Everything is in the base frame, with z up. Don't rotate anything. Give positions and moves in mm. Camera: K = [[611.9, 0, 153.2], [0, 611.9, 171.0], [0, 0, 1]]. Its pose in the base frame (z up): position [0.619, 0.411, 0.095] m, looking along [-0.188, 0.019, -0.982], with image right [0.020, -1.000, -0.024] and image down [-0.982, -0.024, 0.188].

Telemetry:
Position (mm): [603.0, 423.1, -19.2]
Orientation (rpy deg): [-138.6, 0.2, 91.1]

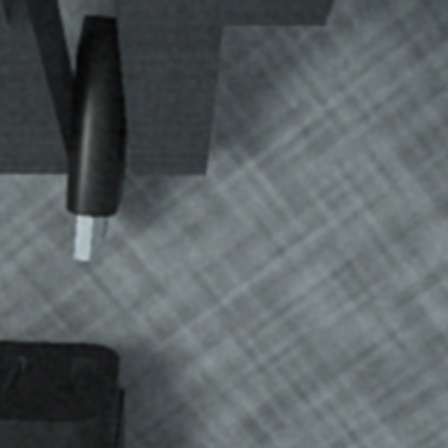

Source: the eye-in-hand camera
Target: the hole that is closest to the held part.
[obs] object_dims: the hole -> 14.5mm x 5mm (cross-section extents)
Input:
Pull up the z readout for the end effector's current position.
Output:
-19.2

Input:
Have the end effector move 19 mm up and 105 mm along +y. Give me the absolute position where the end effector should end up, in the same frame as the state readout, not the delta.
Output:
[603.0, 528.1, -0.2]

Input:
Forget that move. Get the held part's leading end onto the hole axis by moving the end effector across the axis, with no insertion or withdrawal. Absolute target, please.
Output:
[603.0, 425.7, -22.8]
